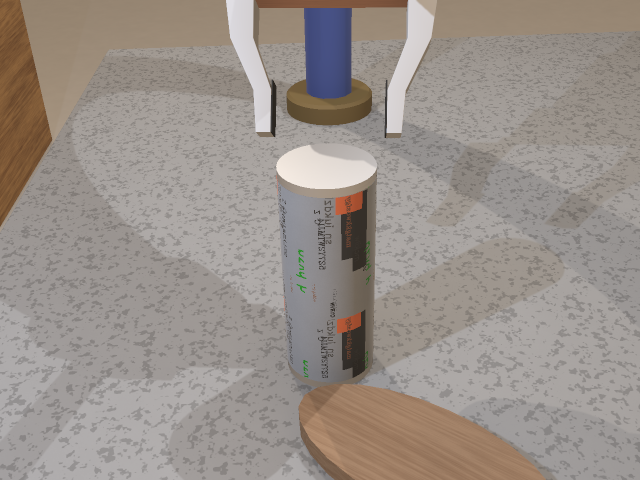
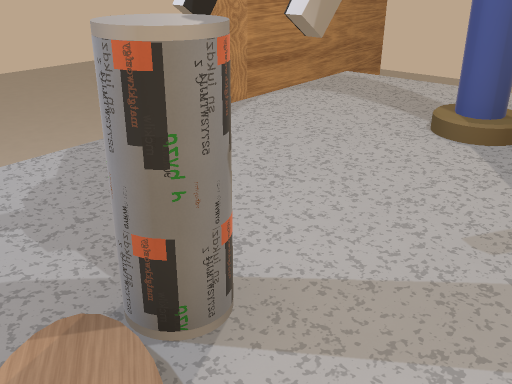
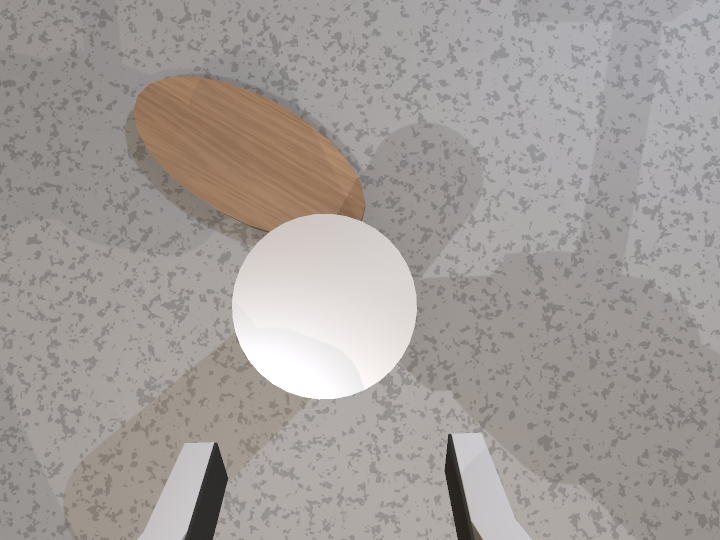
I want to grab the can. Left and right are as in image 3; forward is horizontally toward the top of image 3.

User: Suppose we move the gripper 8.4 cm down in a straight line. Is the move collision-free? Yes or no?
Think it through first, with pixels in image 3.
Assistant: Path of the gripper's tip: (334, 456) to (345, 393)
Height above the table: 13.1 cm to 4.7 cm
Nothing is in the way.
Answer: Yes
